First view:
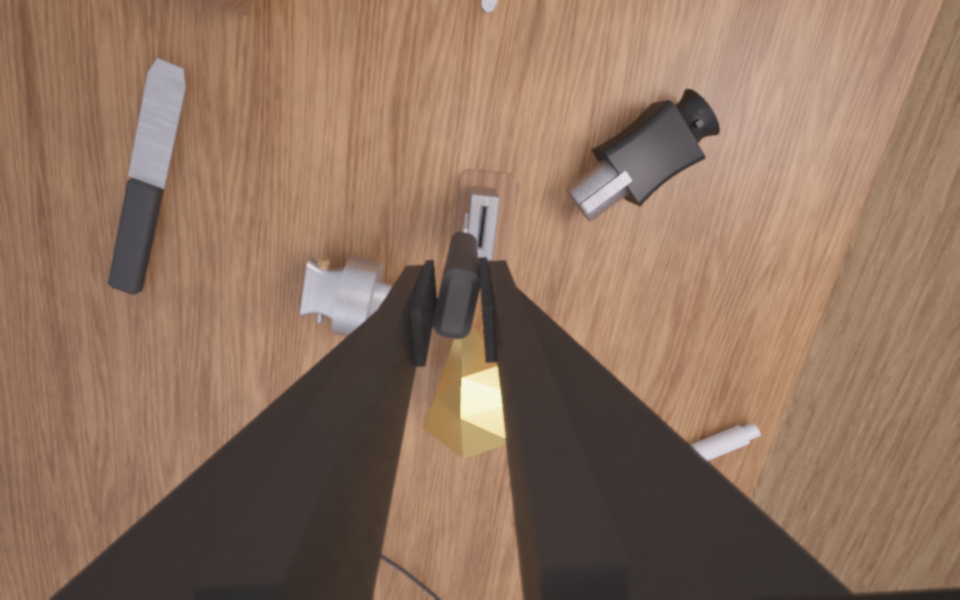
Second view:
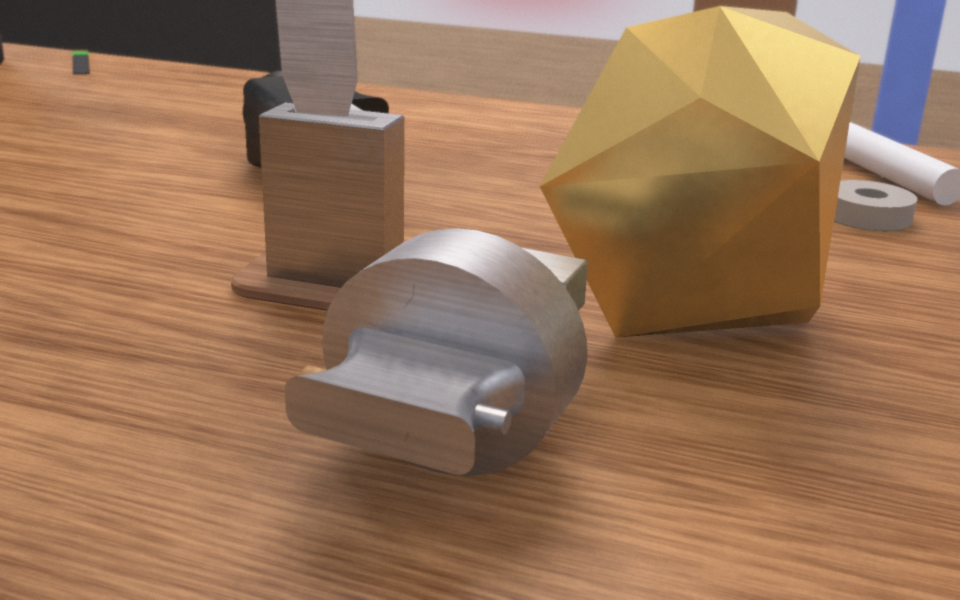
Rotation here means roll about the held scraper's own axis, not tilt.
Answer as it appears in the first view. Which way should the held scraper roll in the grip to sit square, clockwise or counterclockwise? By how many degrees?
Counterclockwise, 15 degrees
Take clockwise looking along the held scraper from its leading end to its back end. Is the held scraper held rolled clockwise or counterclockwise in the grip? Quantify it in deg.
Counterclockwise, 15 degrees
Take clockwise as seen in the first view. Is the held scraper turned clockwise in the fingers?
Yes
